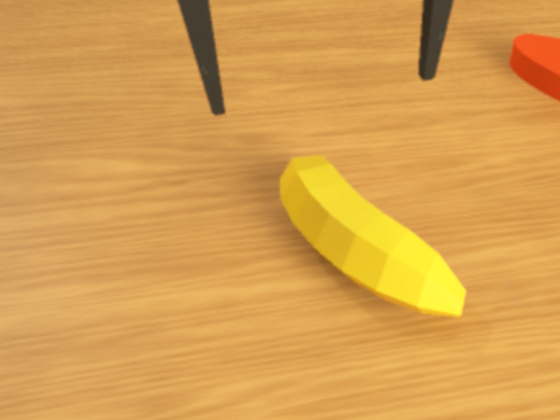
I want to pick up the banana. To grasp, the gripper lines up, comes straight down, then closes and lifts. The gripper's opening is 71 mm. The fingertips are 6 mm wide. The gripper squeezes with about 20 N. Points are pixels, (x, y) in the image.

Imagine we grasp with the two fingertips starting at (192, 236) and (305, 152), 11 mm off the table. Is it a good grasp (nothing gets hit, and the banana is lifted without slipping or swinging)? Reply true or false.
false
